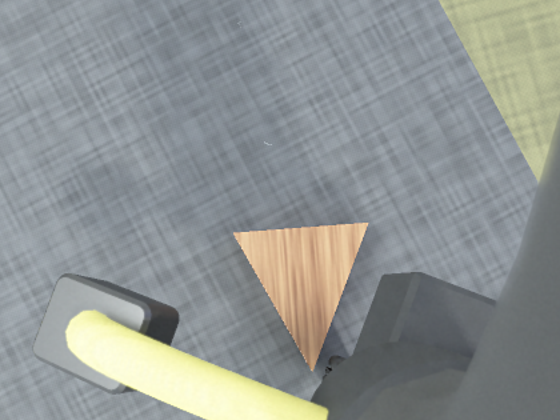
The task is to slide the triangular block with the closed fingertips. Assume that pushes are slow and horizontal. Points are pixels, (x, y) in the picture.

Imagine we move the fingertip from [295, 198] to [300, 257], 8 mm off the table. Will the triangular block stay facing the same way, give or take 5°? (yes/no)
yes
